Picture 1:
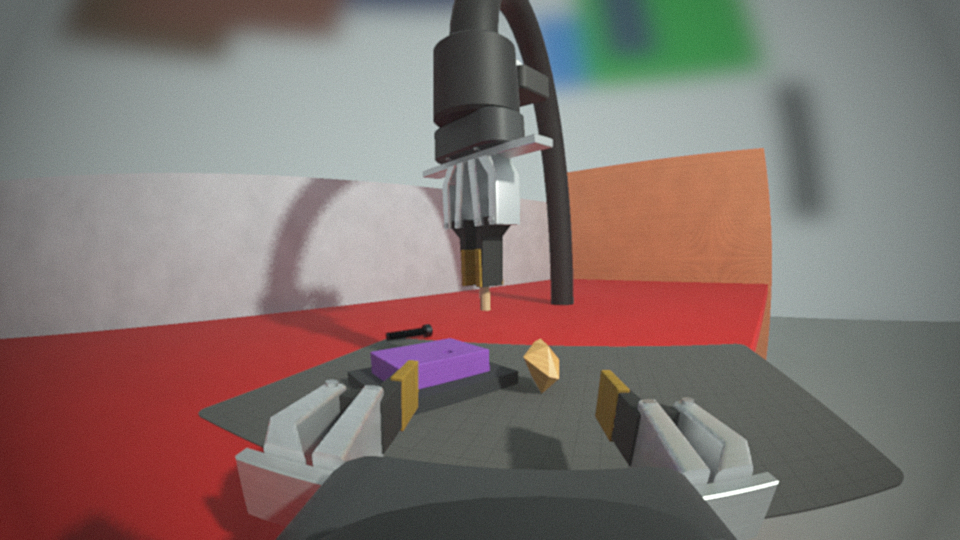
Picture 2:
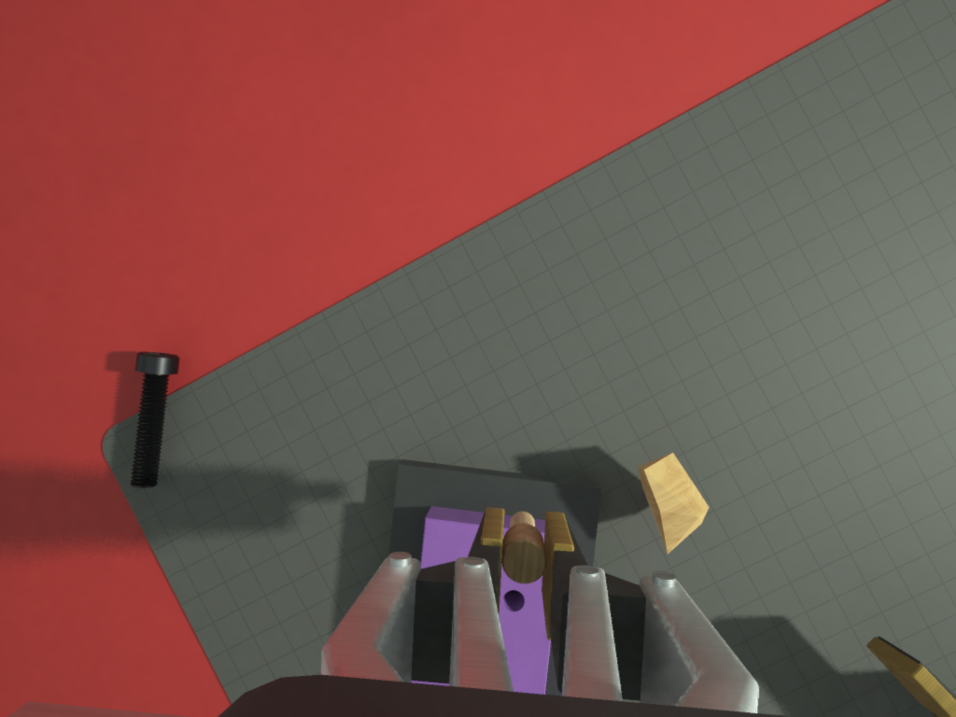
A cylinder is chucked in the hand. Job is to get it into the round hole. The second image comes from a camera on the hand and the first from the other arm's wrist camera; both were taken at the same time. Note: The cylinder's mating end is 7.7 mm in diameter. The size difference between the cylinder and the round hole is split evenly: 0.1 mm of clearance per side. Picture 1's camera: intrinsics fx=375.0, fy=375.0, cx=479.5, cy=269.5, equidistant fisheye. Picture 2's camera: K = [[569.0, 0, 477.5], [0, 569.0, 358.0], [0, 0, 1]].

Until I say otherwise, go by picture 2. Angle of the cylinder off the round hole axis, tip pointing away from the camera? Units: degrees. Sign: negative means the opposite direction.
0
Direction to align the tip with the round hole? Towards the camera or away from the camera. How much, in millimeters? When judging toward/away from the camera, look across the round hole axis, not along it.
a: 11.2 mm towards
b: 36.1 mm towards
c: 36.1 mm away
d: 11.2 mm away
c
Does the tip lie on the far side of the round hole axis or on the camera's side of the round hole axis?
Camera's side
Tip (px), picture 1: [485, 309]
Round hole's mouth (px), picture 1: [447, 351]
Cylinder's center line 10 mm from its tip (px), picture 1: [484, 296]
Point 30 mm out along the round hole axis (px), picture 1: [445, 310]
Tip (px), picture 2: [522, 523]
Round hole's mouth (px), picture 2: [513, 600]
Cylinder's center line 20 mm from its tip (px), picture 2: [523, 544]
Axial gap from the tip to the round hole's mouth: 26.0 mm
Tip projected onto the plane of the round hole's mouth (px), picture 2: [521, 501]
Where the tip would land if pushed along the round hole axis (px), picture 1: [486, 343]
